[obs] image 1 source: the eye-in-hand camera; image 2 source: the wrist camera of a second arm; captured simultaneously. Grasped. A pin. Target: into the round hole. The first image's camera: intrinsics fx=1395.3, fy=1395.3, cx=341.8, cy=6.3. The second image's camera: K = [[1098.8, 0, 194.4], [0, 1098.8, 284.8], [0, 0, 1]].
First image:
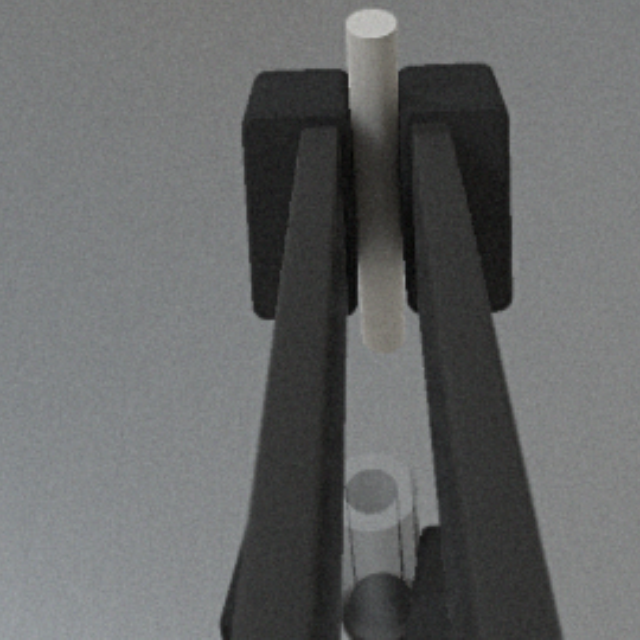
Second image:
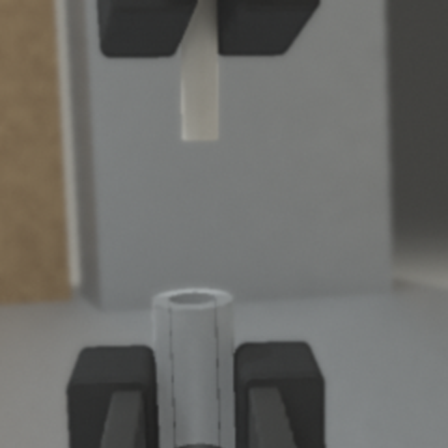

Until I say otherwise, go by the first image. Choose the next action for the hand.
Move the pin 2.7 mm left and 4.6 mm towards the camera. Then guide it straight in.
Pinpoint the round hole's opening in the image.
[371, 491]
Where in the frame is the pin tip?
[383, 336]
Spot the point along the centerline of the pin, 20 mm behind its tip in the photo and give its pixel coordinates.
[377, 190]
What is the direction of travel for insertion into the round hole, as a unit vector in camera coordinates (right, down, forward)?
[0.07, 0.82, 0.56]
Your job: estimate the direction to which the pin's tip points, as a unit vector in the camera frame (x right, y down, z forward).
[0.04, 0.83, 0.56]
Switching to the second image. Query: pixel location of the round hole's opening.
[192, 298]
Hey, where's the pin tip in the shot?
[200, 139]
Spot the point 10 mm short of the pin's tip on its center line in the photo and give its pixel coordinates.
[199, 55]
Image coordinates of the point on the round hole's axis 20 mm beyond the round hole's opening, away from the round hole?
[186, 133]
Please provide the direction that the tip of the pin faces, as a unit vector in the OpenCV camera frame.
[0.01, 0.97, 0.24]
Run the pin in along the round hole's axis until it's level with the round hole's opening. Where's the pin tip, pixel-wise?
[204, 287]
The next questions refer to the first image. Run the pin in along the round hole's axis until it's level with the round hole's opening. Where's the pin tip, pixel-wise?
[392, 453]
